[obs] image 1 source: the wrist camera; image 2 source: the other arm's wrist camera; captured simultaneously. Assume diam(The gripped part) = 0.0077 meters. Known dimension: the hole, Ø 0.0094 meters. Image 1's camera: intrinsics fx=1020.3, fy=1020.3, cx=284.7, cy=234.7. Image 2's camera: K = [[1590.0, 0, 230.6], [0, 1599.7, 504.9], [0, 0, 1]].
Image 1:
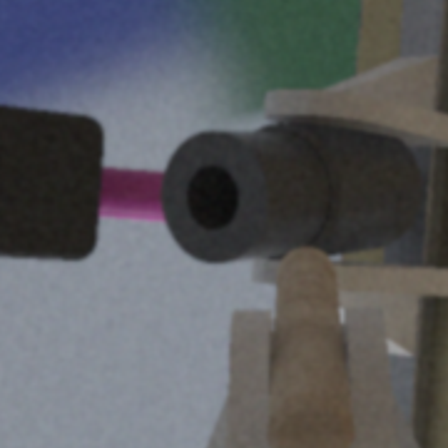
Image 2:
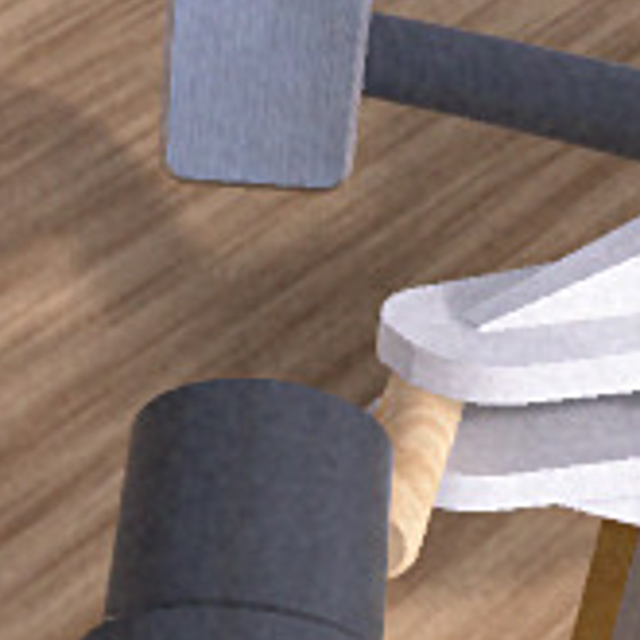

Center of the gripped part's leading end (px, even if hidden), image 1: (306, 273)
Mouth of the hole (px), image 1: (212, 197)
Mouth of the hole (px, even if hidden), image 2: (261, 449)
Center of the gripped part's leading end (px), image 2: (370, 544)
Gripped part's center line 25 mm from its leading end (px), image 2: (417, 415)
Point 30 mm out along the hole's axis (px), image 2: (294, 126)
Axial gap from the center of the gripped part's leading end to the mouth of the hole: 1.8 mm
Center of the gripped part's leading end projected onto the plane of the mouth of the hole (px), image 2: (369, 564)
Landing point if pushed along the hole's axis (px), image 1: (313, 272)
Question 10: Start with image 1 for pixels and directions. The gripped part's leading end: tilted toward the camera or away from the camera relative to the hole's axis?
Away
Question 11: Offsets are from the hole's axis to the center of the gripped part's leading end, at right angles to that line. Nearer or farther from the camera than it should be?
nearer
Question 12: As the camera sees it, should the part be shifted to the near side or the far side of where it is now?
the far side
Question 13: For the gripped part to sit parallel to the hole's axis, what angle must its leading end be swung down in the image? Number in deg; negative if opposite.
15
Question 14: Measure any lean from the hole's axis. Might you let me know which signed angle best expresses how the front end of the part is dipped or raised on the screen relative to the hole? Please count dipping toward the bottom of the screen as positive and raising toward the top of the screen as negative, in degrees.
-15°
